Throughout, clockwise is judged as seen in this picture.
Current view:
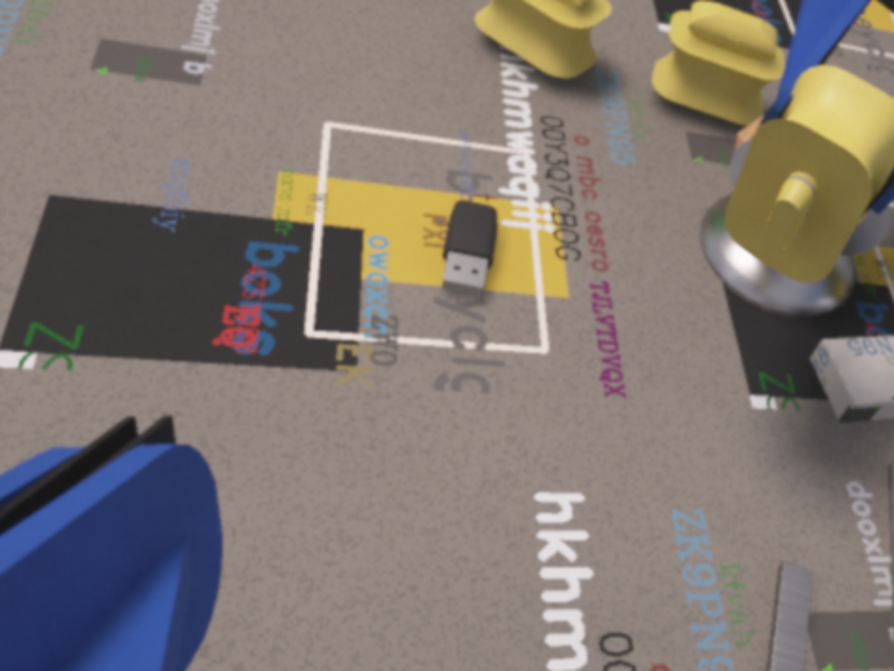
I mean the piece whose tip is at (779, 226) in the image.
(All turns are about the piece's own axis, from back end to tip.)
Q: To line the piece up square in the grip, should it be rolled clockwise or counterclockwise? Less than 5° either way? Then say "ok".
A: Clockwise

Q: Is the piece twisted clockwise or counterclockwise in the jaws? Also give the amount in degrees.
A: Counterclockwise, 11°
